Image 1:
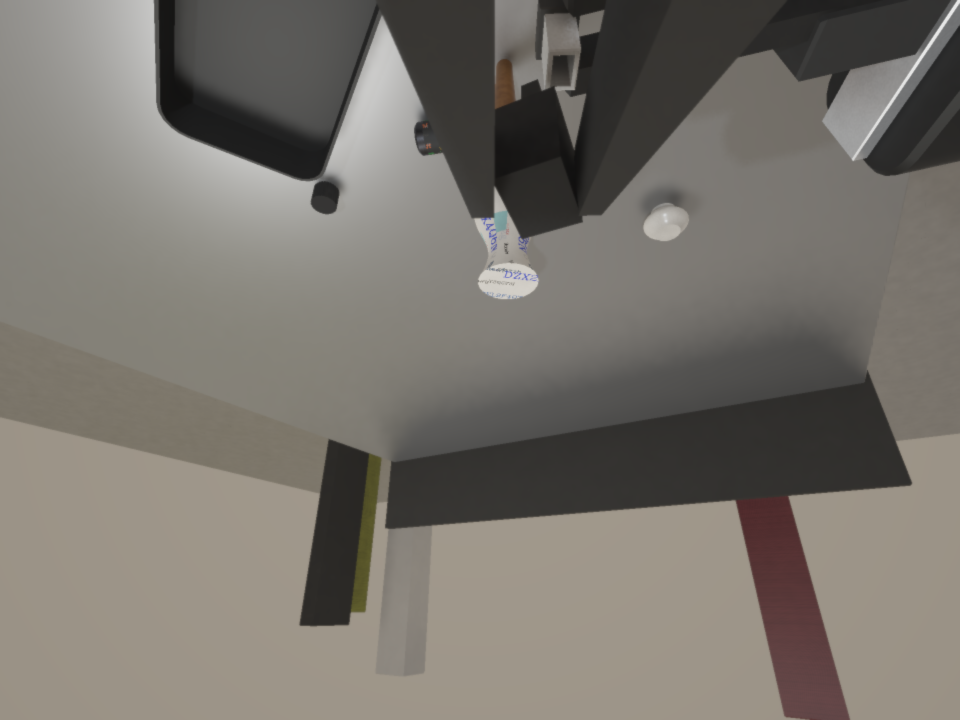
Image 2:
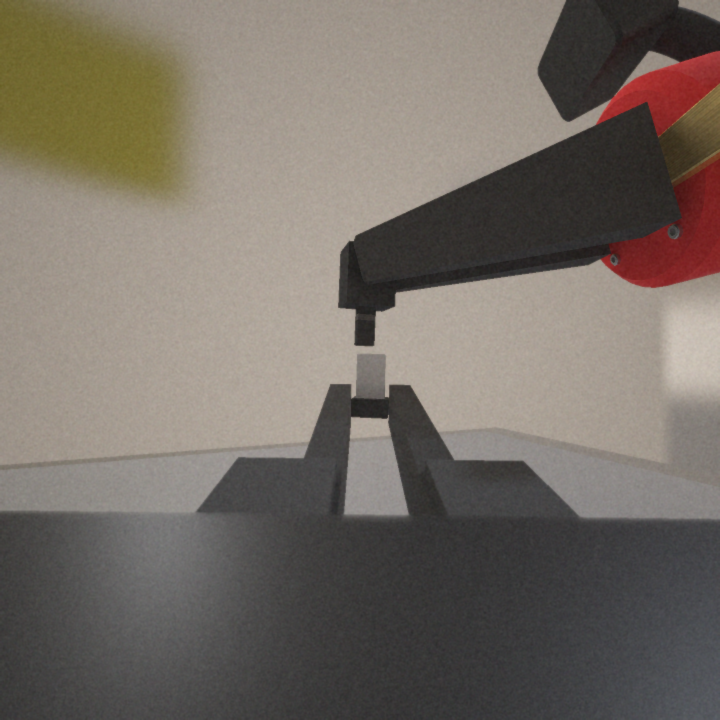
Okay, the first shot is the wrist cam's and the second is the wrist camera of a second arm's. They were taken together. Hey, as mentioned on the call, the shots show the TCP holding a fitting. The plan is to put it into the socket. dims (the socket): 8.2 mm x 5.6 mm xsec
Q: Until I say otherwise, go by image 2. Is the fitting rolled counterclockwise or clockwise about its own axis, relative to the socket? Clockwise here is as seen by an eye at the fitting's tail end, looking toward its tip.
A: Counterclockwise
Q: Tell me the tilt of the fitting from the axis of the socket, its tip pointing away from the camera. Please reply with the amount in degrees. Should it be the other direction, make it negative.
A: -0.7
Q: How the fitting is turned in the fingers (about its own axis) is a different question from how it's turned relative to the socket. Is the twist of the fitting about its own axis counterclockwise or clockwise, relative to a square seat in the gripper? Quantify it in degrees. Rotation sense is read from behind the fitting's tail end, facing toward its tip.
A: 21.8° counterclockwise
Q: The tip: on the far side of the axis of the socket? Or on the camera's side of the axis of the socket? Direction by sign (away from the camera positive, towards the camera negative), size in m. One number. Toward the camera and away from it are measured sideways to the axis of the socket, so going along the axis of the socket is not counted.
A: +0.0076
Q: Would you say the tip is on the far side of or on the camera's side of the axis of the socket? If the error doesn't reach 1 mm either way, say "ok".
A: Far side
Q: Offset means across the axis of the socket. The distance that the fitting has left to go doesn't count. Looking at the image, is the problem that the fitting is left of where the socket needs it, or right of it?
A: It's left of it.
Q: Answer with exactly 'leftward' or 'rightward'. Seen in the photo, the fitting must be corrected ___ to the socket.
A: rightward
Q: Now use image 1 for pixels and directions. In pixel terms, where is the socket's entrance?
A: [562, 71]
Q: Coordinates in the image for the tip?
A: [533, 94]
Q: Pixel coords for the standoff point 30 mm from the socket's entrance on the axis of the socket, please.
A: [571, 148]
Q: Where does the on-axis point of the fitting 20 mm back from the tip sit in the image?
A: [536, 144]
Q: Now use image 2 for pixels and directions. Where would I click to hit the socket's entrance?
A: [372, 354]
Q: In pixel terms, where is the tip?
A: [364, 345]
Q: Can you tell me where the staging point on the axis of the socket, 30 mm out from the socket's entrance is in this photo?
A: [374, 276]
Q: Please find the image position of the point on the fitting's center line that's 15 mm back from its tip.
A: [365, 309]
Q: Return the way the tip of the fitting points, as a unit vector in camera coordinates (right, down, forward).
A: [-0.04, 1.00, -0.03]
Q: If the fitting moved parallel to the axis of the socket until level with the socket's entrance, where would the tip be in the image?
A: [364, 354]
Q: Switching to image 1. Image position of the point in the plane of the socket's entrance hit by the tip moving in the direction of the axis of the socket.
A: [533, 86]
